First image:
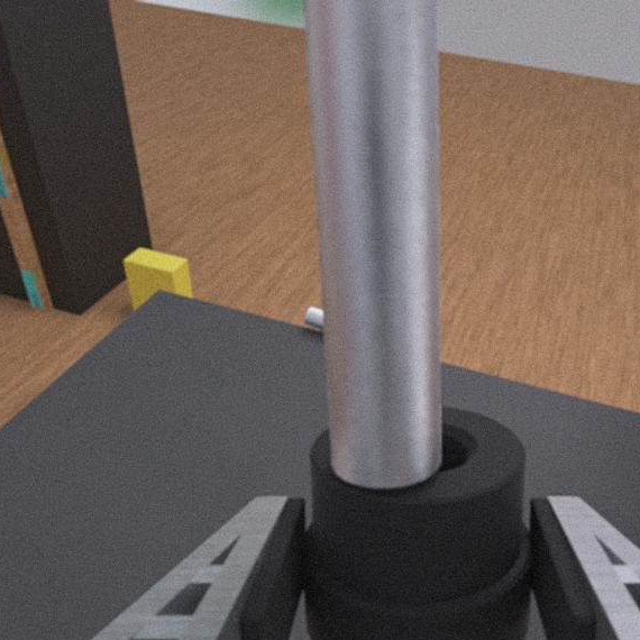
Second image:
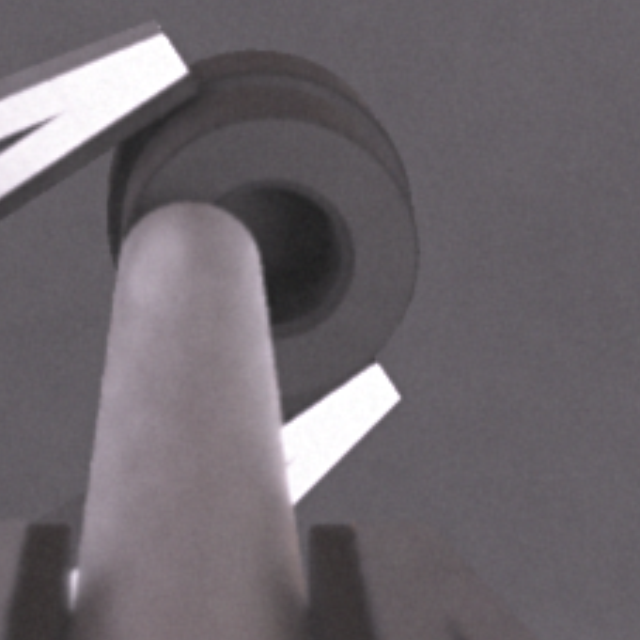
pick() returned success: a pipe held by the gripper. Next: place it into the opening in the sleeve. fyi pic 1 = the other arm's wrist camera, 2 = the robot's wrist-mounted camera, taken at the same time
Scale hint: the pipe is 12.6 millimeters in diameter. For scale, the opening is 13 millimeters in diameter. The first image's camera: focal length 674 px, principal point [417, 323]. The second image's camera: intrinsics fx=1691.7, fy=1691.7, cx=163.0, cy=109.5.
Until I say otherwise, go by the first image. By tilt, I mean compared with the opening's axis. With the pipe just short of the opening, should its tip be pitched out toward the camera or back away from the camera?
Out toward the camera

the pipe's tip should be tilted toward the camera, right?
yes

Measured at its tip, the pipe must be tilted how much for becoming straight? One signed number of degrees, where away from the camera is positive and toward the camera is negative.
-2°

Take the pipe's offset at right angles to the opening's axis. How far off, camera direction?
6.4 mm too close to the camera.

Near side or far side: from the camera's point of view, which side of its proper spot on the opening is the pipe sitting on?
Near side

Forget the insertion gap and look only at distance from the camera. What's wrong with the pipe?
Too close to the camera.

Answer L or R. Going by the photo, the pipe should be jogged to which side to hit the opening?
R

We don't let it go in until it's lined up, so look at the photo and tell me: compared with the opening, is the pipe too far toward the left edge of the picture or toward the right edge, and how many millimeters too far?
Toward the left edge, 3.7 mm
